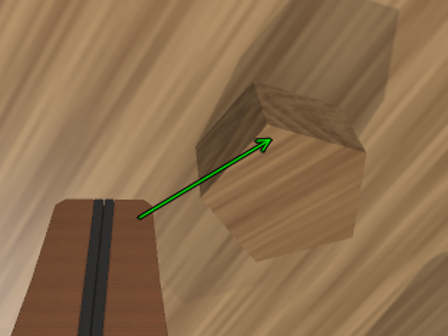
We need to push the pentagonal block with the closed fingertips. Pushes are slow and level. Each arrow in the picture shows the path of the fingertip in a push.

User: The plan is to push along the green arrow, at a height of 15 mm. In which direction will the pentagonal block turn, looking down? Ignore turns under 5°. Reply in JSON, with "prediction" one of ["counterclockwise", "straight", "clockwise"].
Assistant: {"prediction": "clockwise"}
